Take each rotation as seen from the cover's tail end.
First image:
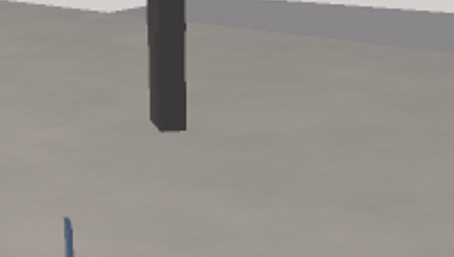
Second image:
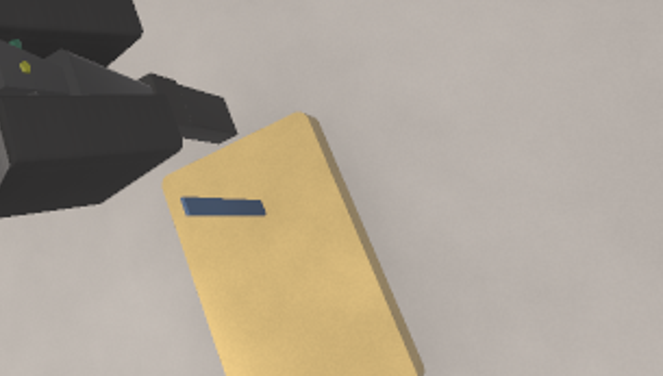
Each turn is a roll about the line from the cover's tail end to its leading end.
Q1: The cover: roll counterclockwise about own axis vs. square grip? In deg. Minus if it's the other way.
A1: 0
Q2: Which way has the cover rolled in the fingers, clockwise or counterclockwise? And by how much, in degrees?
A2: 0°
